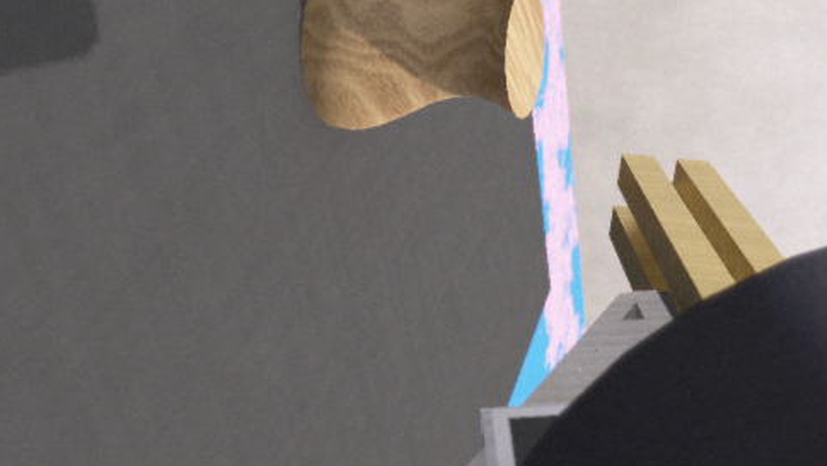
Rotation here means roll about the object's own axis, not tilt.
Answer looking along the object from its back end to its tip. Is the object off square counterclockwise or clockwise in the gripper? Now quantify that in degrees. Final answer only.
clockwise, 9 degrees
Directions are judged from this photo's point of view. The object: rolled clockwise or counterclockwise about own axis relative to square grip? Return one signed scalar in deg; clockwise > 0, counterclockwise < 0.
9
